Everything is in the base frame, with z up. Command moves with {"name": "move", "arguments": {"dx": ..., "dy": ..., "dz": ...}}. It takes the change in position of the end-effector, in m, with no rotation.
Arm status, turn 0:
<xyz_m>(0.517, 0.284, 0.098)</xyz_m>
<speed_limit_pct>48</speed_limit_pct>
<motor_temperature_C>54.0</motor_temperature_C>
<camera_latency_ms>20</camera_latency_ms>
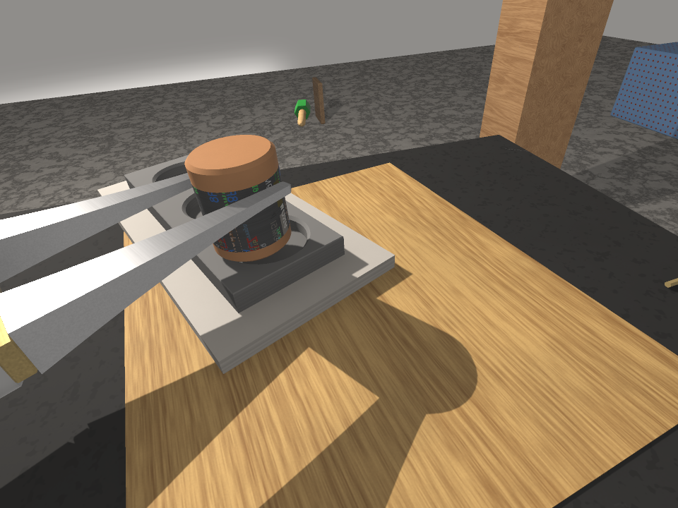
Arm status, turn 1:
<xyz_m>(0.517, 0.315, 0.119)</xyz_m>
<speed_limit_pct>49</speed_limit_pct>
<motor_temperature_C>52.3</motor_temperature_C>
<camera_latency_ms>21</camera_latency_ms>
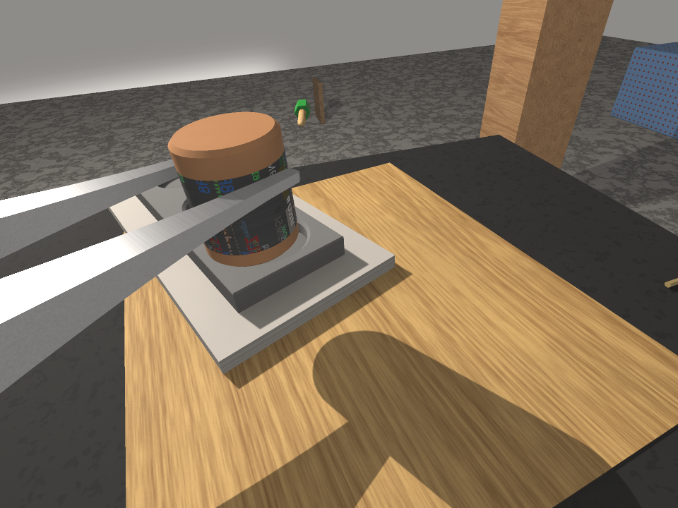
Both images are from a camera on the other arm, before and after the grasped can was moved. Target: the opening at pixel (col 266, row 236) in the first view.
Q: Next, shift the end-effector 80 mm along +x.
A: {"name": "move", "arguments": {"dx": 0.080, "dy": 0.000, "dz": 0.000}}
